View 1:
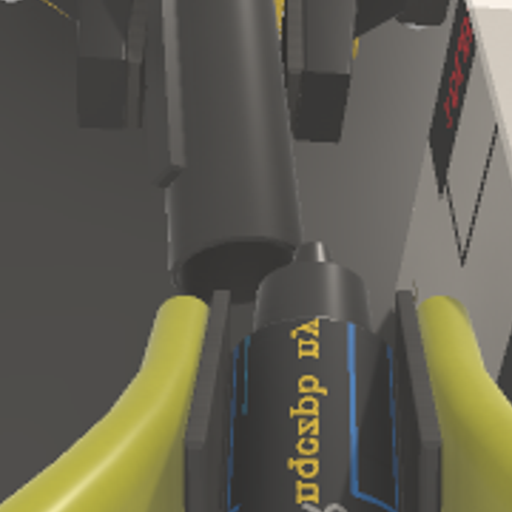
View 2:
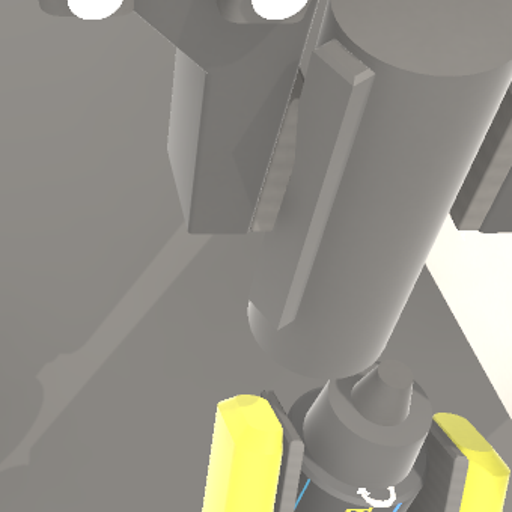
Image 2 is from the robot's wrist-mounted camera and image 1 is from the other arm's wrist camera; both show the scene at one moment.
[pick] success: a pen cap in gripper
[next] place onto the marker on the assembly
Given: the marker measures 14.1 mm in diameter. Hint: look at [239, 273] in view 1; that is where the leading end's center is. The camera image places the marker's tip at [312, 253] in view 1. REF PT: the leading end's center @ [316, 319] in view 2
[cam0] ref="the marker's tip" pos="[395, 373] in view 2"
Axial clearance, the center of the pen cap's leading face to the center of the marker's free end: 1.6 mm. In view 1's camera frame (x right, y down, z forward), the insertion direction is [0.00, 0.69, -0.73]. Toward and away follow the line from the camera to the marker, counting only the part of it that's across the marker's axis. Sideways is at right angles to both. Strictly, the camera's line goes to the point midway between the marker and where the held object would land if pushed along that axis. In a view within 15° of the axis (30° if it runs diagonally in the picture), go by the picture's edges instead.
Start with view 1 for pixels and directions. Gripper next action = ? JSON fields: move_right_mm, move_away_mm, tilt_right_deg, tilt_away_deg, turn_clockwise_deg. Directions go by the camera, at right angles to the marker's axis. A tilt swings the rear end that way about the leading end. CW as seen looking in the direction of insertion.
{"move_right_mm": 8.8, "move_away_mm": -6.3, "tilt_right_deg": 7, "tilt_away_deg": 8, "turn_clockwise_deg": 0}
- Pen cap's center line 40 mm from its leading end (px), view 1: [217, 23]
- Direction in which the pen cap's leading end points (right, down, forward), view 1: [0.11, 0.78, -0.62]
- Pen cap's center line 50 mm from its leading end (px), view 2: [417, 43]
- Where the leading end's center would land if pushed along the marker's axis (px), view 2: [313, 327]
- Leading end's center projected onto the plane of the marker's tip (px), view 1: [238, 284]
